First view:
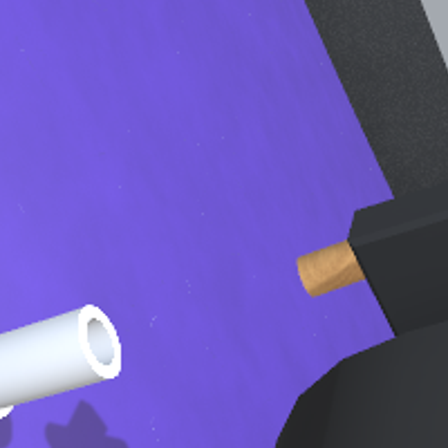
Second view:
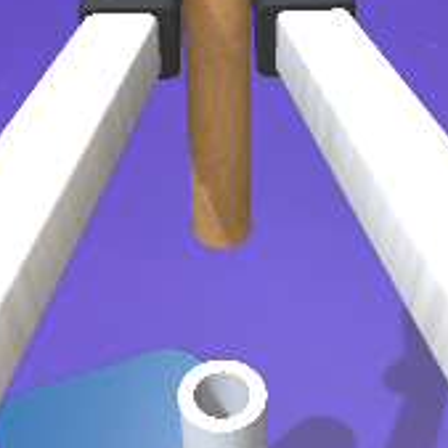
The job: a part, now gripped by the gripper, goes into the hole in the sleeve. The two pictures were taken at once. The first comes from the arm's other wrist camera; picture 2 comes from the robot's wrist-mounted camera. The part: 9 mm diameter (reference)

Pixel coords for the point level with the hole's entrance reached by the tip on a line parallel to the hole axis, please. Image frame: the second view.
(226, 394)

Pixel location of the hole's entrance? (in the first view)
(100, 341)

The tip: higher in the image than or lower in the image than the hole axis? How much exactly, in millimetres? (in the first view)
lower, 0.7 mm

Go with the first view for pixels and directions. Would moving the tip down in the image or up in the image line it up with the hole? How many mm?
up, 0.7 mm

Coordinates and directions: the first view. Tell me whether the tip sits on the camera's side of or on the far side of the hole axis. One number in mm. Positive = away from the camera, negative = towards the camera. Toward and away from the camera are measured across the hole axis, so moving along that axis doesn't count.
0.4

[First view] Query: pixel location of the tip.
(306, 277)

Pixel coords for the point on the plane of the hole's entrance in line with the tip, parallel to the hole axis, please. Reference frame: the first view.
(102, 344)

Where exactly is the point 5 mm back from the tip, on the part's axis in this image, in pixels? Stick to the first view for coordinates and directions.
(328, 269)

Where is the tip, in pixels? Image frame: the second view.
(221, 226)

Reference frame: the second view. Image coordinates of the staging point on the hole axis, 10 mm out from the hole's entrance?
(221, 368)

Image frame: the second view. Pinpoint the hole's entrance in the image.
(222, 394)
